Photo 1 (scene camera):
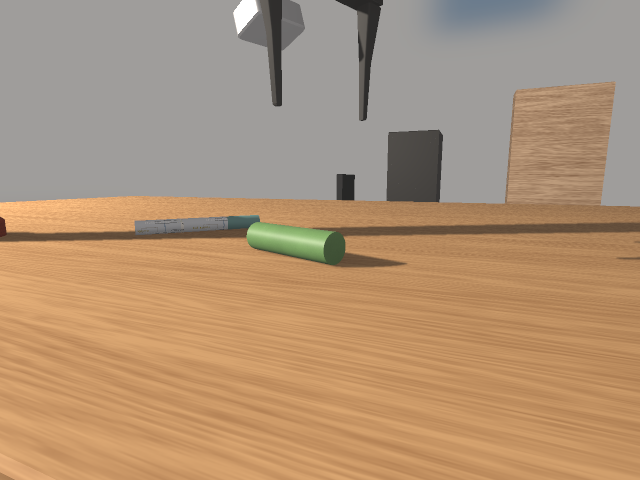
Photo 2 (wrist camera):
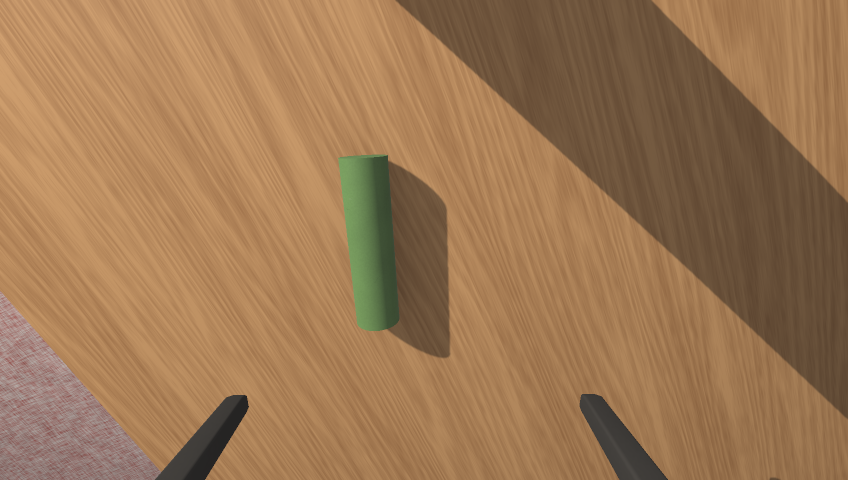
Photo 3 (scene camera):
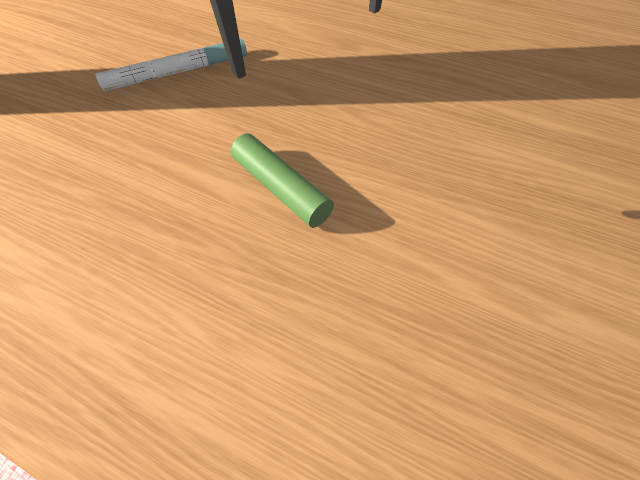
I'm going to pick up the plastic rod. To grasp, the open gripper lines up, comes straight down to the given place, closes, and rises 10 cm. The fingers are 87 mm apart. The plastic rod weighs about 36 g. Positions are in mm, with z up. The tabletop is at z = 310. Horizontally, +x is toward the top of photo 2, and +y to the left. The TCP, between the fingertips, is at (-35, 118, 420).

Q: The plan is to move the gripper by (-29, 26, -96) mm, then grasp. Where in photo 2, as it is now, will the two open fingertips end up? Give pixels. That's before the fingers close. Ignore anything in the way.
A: (292, 315) and (449, 315)

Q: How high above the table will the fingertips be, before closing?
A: 14 mm

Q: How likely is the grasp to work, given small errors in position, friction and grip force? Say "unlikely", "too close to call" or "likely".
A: likely
